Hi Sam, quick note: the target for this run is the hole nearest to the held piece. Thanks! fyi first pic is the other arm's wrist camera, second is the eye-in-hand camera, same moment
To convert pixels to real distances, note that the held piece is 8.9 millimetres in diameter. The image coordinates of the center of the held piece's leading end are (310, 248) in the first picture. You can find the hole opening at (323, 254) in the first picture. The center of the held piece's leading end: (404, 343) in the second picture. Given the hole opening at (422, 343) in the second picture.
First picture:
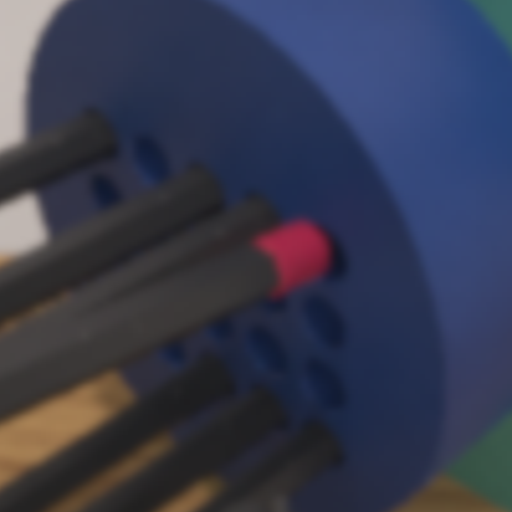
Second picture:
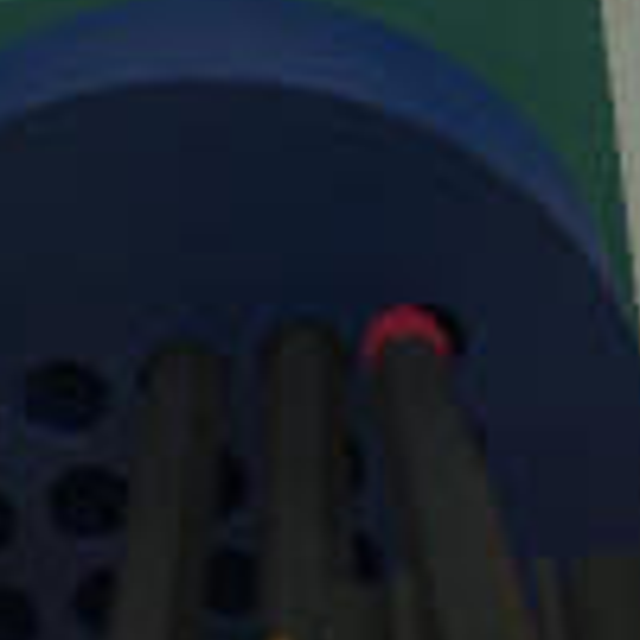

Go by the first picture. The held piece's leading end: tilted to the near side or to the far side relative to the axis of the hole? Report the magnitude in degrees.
far side, 8°
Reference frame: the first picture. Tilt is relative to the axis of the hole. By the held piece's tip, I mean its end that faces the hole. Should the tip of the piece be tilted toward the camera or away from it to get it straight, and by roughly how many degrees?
Toward the camera, 8°
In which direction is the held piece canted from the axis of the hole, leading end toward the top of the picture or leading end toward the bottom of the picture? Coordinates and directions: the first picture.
down
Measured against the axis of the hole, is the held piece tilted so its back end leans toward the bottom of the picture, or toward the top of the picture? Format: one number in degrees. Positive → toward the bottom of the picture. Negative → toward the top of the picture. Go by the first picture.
-5
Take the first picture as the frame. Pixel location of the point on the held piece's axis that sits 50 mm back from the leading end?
(55, 362)
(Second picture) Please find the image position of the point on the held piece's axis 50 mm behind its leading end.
(436, 481)
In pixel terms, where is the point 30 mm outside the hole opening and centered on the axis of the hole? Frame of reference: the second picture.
(439, 463)
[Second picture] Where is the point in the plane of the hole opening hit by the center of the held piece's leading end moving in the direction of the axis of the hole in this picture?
(404, 341)
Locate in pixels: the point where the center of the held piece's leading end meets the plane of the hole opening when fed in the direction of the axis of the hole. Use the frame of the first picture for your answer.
(314, 246)
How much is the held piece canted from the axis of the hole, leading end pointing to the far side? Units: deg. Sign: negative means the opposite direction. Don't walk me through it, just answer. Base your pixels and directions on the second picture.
9
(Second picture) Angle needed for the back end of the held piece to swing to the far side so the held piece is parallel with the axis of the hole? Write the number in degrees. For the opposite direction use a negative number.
9
